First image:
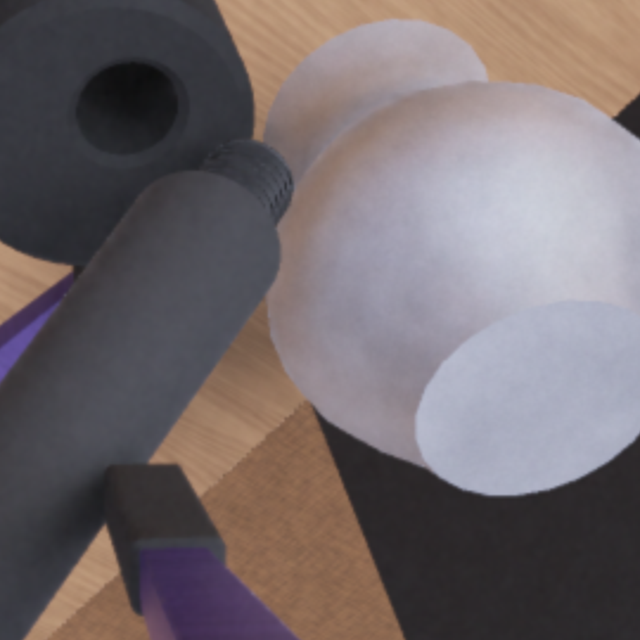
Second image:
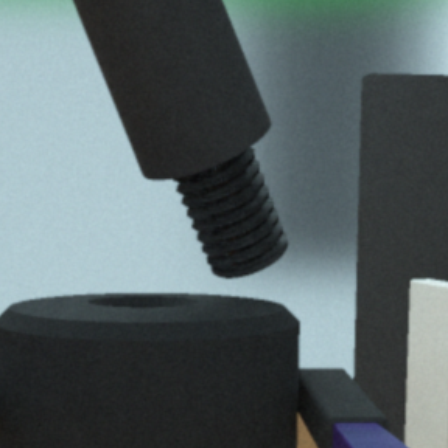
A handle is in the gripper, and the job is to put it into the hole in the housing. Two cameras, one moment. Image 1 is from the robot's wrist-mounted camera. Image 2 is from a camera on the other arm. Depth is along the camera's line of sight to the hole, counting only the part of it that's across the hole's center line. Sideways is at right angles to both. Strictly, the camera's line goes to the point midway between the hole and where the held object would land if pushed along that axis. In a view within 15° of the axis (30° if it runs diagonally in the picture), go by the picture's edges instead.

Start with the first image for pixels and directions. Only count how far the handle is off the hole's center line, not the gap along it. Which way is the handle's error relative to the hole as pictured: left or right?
Right

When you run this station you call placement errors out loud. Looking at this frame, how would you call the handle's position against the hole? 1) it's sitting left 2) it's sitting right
2

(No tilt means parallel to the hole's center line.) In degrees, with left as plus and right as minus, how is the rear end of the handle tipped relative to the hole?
+26.3°

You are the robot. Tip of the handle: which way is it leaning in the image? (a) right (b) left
a

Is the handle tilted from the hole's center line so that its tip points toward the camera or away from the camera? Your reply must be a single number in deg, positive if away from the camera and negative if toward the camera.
15.1

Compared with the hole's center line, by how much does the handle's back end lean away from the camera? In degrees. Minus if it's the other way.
-15.1

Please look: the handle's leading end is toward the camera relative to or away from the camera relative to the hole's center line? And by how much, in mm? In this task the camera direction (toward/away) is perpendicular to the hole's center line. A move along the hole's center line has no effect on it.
Away, 15.7 mm

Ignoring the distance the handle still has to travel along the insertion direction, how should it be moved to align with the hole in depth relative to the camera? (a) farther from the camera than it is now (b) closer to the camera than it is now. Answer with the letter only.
b
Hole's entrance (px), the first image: (128, 114)
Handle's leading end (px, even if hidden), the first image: (249, 180)
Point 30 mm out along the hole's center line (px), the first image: (157, 210)
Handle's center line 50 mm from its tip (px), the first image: (140, 330)
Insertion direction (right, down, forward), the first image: [-0.07, -0.64, 0.77]
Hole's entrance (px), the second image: (143, 301)
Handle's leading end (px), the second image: (250, 257)
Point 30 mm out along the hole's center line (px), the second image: (143, 133)
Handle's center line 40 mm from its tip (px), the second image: (170, 59)
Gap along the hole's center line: 7.5 mm
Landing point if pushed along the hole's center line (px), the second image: (249, 297)
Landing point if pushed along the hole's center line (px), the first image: (239, 157)

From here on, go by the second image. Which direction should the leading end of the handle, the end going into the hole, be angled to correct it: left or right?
left
